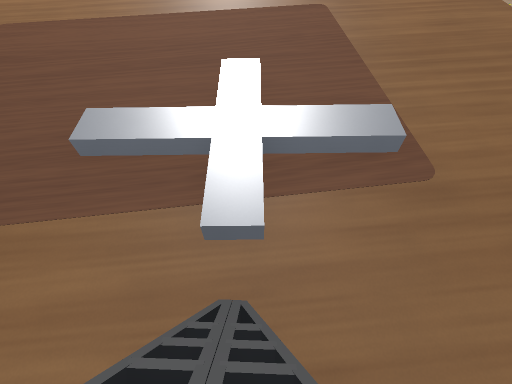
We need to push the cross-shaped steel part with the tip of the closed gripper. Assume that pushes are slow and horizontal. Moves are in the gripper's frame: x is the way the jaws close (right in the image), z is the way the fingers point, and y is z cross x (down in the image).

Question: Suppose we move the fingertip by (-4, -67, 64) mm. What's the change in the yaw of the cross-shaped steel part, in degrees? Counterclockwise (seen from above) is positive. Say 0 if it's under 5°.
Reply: 0
